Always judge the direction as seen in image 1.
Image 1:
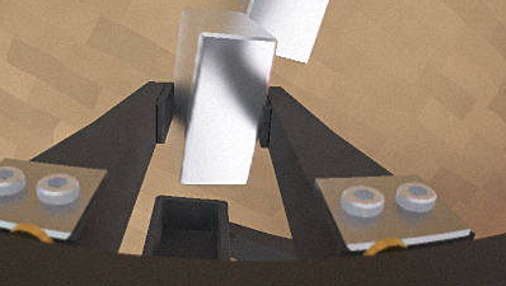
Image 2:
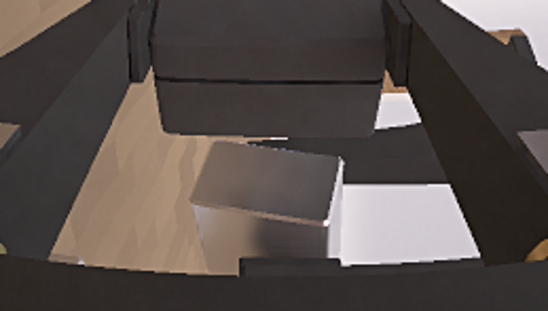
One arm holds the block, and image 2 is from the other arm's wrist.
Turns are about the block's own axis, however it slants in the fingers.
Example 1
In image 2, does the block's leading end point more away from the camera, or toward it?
Toward
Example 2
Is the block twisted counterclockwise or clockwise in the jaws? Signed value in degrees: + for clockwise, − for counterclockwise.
-13.2
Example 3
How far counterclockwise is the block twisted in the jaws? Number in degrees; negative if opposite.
+13.2
